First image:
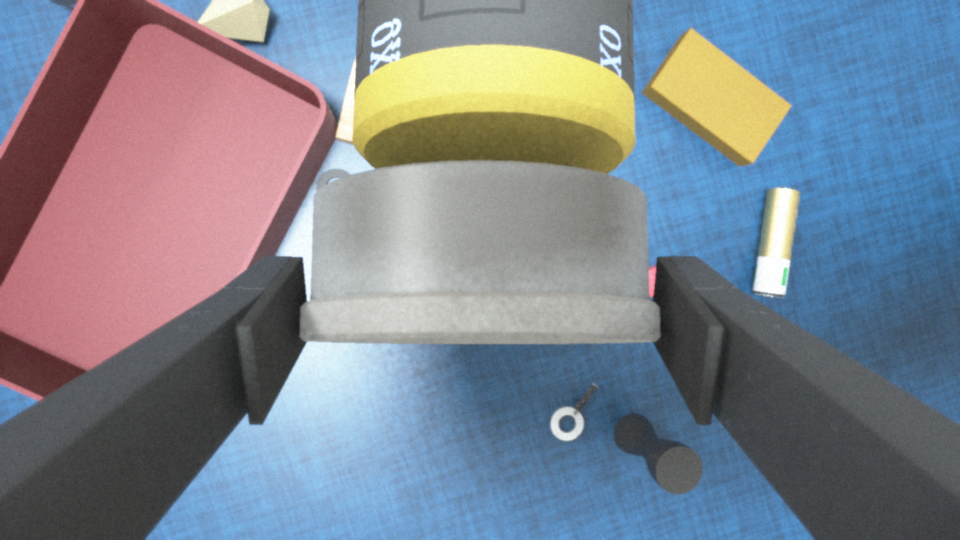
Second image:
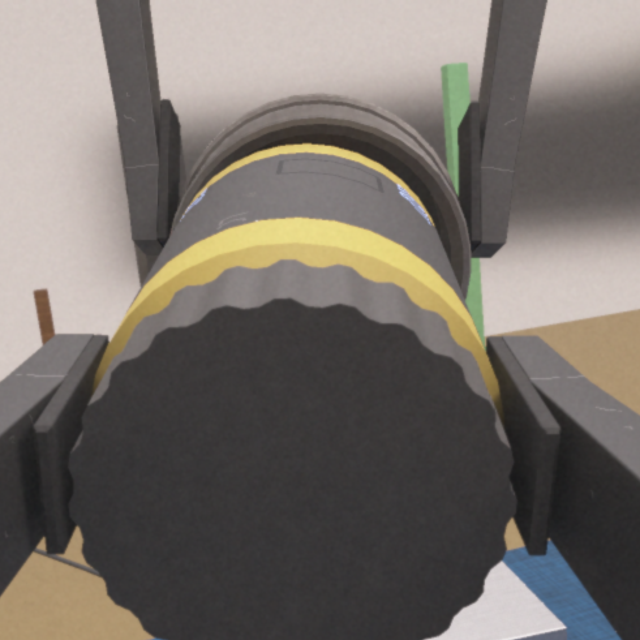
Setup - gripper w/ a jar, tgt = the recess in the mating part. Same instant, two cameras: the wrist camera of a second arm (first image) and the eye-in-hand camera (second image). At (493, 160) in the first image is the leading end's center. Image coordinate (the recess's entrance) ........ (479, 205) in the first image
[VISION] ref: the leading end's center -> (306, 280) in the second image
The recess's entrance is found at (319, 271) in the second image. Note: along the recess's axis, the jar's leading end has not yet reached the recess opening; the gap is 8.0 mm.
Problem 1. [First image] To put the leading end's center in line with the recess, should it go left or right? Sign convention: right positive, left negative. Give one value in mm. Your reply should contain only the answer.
-2

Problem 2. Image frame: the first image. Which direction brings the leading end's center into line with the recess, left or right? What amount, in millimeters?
left, 2 mm

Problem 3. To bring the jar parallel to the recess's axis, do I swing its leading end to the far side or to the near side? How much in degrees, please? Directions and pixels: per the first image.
far side, 2.0°

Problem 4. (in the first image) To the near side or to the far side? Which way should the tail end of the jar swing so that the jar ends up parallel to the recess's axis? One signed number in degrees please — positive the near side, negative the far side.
+2.0

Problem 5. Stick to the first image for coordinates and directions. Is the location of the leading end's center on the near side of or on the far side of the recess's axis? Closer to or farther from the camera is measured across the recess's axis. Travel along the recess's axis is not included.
near side

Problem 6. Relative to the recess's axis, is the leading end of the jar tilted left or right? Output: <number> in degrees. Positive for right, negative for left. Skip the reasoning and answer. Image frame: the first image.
-0.9
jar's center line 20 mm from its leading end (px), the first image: (494, 55)
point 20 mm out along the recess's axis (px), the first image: (479, 97)
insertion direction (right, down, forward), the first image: [0.00, 0.99, -0.12]
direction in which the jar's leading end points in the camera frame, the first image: [-0.02, 0.99, -0.16]
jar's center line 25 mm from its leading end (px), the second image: (302, 333)
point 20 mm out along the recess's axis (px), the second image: (319, 305)
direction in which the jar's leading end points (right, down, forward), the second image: [0.02, -0.40, 0.92]
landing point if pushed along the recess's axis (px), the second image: (306, 267)
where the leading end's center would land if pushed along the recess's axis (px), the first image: (493, 204)
